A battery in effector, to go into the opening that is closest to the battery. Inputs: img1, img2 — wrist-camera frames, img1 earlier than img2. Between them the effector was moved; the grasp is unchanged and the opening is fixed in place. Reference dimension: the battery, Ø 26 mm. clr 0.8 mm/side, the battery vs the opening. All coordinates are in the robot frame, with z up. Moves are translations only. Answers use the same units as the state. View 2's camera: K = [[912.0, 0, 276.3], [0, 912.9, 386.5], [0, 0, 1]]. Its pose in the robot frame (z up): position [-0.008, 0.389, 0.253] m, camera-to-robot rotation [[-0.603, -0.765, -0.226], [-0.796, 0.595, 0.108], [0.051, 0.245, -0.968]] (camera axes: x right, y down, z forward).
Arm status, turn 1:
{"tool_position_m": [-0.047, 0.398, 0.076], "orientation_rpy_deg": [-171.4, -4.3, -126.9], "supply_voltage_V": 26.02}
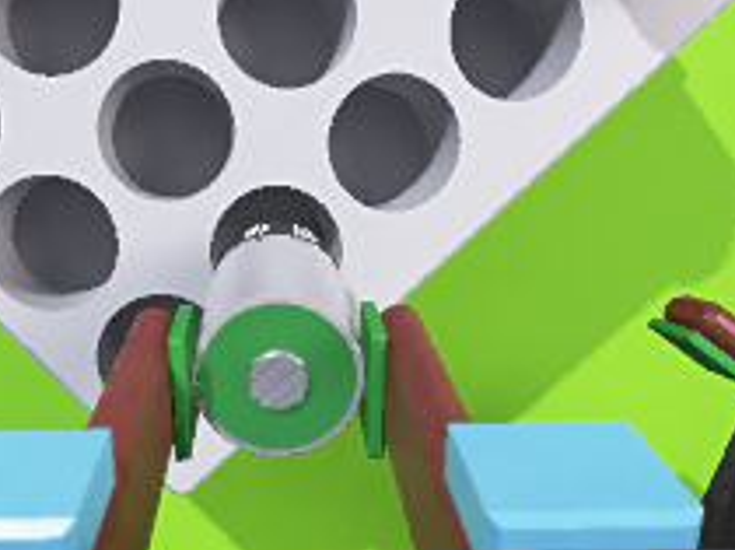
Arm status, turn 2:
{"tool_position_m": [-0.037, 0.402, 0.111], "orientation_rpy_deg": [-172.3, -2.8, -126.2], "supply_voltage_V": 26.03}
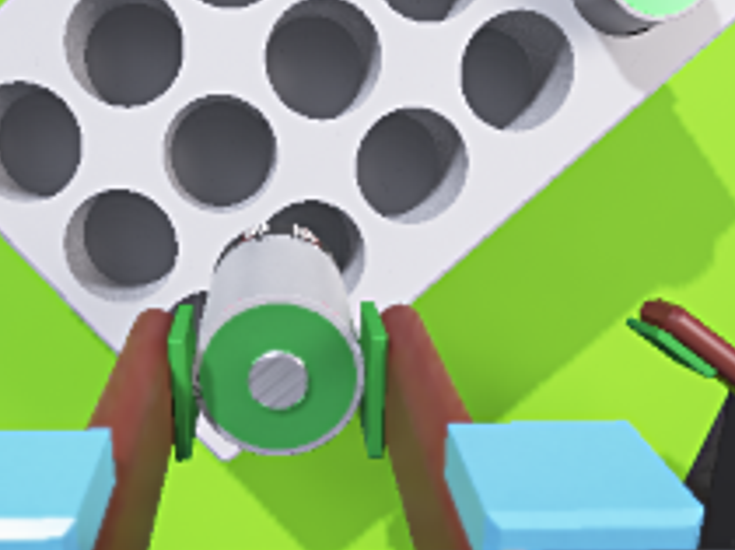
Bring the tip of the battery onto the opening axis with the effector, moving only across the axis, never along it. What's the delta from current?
[-0.005, -0.009, 0.000]

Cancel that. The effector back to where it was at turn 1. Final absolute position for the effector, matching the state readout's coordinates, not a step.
[-0.047, 0.398, 0.076]
